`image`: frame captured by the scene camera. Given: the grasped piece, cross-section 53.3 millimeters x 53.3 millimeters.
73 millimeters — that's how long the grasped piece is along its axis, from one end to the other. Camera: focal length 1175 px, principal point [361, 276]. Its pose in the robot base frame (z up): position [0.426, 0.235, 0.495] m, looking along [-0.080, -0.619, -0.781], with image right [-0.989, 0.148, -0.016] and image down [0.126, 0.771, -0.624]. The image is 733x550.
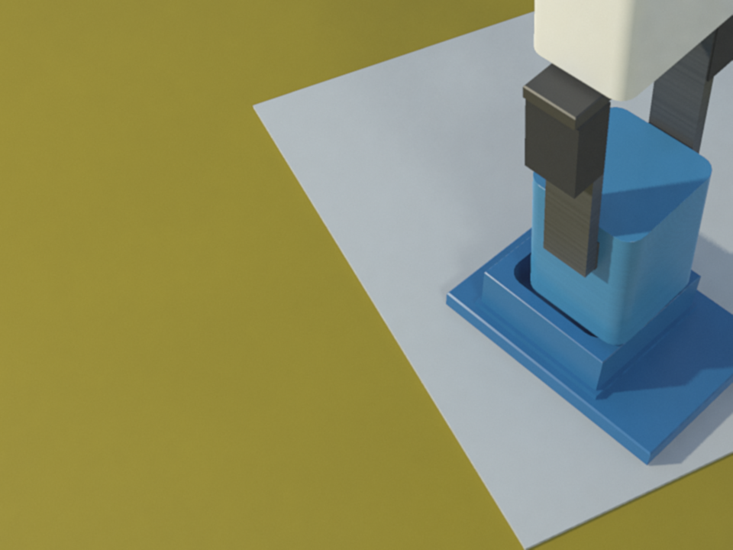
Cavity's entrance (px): [592, 273]
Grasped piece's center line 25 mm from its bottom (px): [613, 244]
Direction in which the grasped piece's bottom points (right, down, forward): [0.10, 0.58, 0.81]
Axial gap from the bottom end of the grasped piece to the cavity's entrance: 4 mm
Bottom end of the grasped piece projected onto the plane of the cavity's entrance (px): [608, 284]

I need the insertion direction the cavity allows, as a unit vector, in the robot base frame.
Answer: [0.00, 0.00, -1.00]

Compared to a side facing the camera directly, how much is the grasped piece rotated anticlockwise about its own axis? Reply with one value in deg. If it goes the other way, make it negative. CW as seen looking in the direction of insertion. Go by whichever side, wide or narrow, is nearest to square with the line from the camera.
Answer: -35

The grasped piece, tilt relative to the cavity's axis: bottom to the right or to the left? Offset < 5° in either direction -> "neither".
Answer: neither

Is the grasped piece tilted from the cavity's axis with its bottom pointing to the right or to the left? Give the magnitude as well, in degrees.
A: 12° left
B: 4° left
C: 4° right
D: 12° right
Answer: C

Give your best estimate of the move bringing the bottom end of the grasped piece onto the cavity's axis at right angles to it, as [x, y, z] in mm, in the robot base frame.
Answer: [5.1, -7.0, 0.0]

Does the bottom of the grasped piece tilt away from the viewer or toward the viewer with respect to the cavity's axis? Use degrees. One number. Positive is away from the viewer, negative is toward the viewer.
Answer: +5

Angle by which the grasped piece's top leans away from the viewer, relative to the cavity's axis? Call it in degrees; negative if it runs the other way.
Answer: -5

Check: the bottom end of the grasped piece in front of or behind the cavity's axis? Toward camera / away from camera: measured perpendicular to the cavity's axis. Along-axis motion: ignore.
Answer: In front
